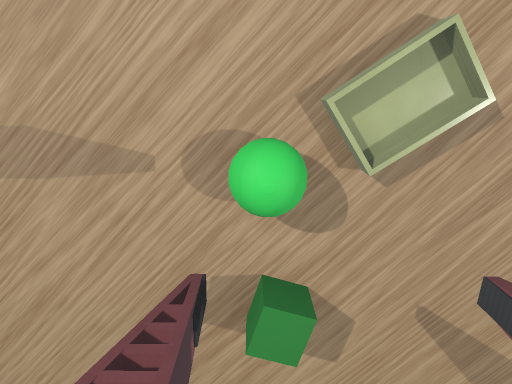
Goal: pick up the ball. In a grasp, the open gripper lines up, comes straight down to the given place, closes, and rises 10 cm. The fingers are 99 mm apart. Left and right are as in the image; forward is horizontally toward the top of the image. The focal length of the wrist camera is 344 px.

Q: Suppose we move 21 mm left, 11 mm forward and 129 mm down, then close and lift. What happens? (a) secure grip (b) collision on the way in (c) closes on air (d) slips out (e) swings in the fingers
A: a
